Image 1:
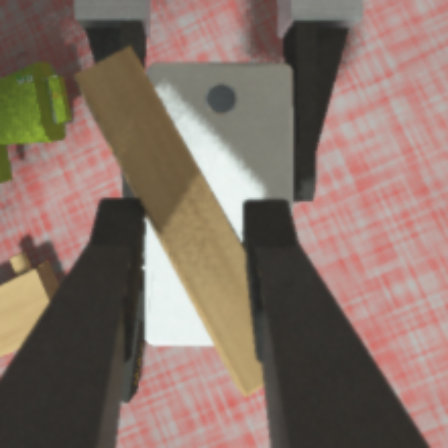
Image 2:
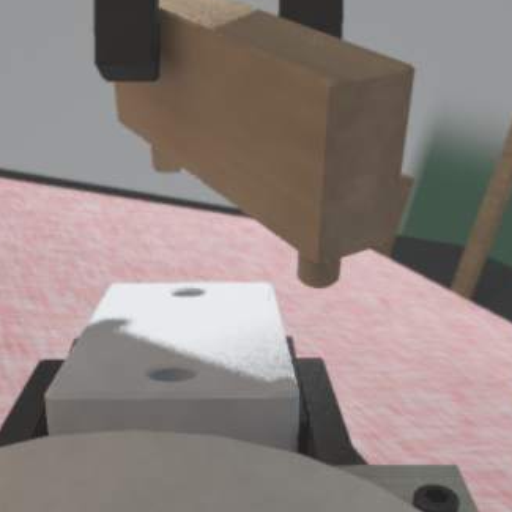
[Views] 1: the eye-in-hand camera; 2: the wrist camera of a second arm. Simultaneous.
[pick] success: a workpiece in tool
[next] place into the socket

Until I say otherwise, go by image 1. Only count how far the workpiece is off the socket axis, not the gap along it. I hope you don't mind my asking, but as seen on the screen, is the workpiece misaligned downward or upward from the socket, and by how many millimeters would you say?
Downward, 1.4 mm
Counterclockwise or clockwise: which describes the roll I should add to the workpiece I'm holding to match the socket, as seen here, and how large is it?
Clockwise, 30°.
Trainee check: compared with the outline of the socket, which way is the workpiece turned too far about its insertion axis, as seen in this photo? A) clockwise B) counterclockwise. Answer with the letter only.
B
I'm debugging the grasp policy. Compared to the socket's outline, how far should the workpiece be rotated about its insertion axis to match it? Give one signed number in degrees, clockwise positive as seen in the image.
30°
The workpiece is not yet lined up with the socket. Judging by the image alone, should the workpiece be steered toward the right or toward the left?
Toward the right
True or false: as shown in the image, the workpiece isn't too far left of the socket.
False
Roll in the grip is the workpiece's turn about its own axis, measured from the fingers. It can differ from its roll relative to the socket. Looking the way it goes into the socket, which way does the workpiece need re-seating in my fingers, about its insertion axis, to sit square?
Clockwise
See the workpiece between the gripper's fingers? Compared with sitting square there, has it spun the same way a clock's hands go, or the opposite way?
It has spun the opposite way to a clock's hands, by 30°.
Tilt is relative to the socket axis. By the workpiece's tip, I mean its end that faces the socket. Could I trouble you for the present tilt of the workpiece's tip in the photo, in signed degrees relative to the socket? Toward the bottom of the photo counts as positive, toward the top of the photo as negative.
+17°
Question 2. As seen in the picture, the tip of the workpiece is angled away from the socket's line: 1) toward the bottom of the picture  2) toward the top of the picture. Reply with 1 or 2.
1
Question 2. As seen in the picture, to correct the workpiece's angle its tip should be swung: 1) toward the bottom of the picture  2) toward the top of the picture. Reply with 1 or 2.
2
